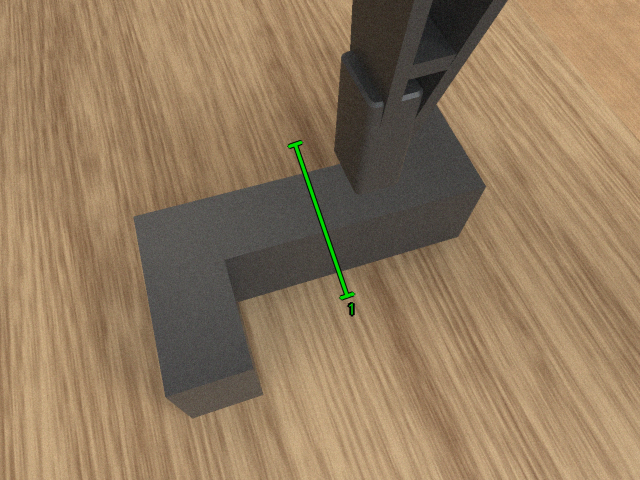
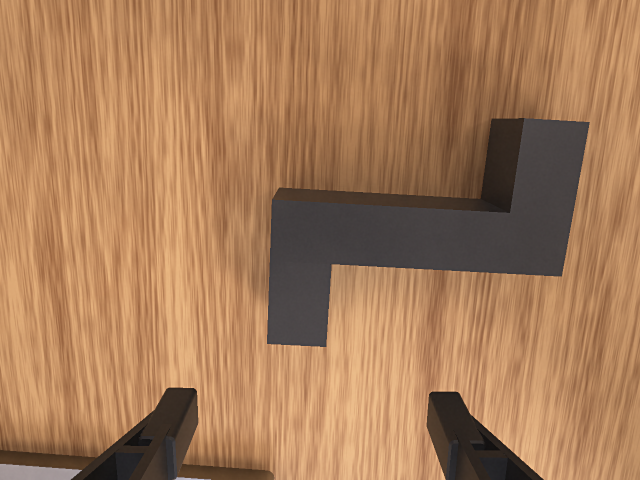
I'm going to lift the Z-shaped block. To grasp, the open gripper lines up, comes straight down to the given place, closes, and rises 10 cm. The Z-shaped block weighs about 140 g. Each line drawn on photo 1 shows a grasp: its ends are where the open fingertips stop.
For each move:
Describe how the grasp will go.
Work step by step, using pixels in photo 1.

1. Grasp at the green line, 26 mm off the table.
Open fingertips: [295, 144] and [347, 295]
Way in: clear.
The fingers overlap it by 9 mm from their tips.
Width at the pads: 24 mm
Once gripped, the pads press on it head-on.
Weight: about 140 g
Center of mass: [314, 227], 2 mm horizontally from the middle of where it's gripped
The pads can hold that.
Answer: It's held firmly, and lifts cleanly.
